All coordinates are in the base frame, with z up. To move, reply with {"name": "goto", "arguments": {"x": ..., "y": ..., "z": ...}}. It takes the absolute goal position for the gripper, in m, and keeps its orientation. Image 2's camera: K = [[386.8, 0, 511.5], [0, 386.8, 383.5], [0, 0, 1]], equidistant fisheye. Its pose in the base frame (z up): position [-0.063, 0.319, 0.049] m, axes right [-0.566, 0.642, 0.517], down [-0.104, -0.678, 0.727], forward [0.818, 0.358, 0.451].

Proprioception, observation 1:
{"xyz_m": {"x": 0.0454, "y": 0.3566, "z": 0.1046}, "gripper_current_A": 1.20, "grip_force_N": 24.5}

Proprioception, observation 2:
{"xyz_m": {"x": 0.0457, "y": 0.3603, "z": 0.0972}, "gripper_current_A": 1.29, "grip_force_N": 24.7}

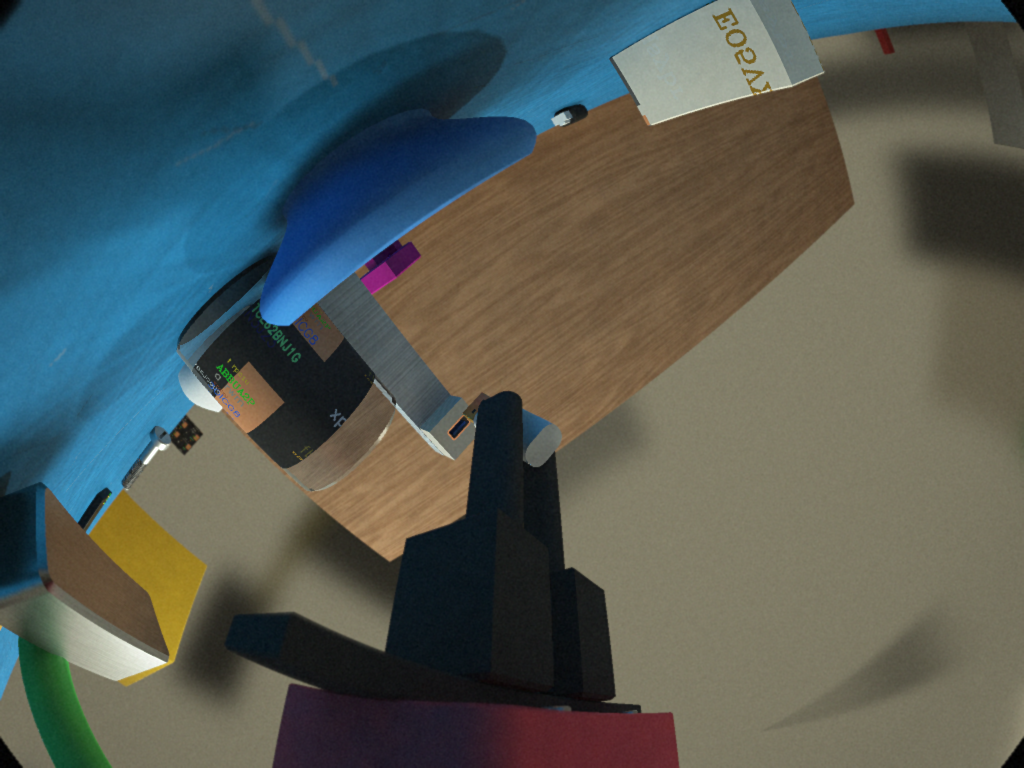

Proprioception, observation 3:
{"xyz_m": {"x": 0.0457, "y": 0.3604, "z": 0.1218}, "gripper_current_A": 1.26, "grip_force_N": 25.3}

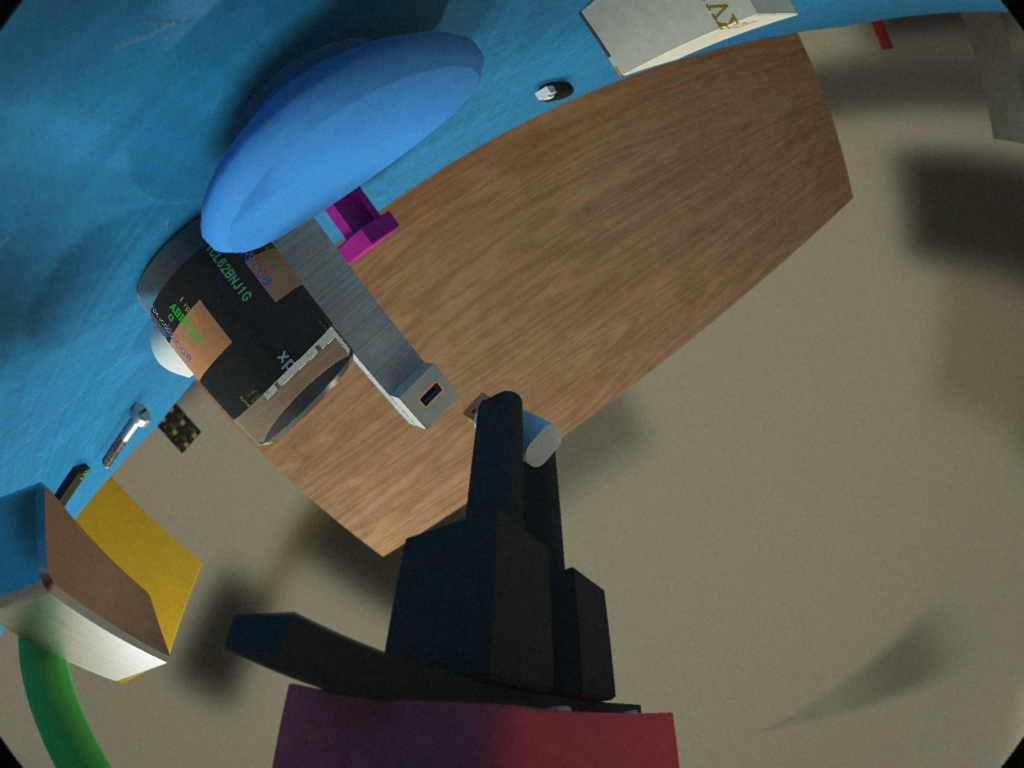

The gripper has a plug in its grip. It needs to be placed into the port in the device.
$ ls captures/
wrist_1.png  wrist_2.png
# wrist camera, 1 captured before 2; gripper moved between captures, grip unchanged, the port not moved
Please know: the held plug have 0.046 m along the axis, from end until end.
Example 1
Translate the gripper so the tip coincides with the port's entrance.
{"name": "goto", "arguments": {"x": 0.0898, "y": 0.3591, "z": 0.1218}}

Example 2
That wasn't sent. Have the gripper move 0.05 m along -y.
{"name": "goto", "arguments": {"x": 0.0457, "y": 0.3104, "z": 0.1218}}

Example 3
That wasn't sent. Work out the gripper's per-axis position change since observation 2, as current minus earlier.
{"x": 0.0000, "y": 0.0001, "z": 0.0246}
